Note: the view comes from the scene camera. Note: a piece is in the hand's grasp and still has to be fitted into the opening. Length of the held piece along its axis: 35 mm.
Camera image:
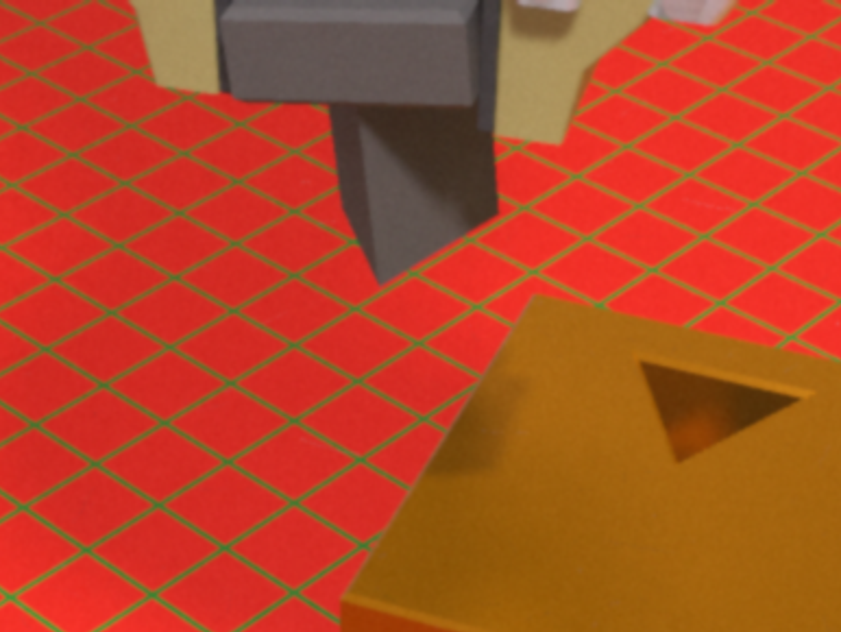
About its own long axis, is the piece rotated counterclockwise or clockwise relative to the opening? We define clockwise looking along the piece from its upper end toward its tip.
Counterclockwise

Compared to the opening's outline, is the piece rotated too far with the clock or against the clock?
against

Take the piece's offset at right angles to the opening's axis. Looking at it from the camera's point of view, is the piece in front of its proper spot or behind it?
behind

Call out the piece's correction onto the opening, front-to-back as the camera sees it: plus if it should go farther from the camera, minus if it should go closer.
-13 mm

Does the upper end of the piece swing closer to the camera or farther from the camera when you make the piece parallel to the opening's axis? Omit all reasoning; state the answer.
Closer

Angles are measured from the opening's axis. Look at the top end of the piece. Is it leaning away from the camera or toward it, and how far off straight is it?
Away from the camera, 2 degrees

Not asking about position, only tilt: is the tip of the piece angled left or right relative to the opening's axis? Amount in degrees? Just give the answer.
Right, 7°
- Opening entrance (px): [707, 401]
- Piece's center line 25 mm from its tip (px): [385, 41]
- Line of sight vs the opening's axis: 55°
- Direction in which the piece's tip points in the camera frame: [0.12, 0.69, 0.71]
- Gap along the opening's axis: 13 mm
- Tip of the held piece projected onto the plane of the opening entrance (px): [405, 324]
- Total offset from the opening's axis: 41 mm
